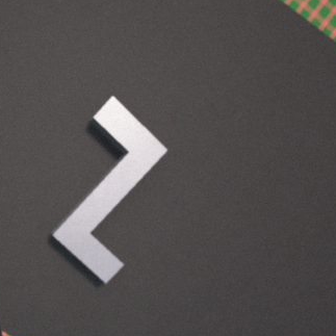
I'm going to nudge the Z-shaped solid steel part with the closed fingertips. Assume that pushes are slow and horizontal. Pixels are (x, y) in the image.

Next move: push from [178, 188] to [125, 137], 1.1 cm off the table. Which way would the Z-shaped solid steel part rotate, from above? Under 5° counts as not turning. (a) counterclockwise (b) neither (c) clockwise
a
